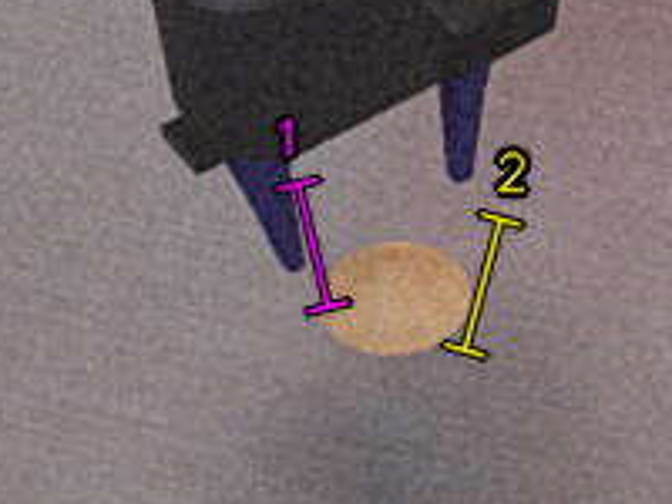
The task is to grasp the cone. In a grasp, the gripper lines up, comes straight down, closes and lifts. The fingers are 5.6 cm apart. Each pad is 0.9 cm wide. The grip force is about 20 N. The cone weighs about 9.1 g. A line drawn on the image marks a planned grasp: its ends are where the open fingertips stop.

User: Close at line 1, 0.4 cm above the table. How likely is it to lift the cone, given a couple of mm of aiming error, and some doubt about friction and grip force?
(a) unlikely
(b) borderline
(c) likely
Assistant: a
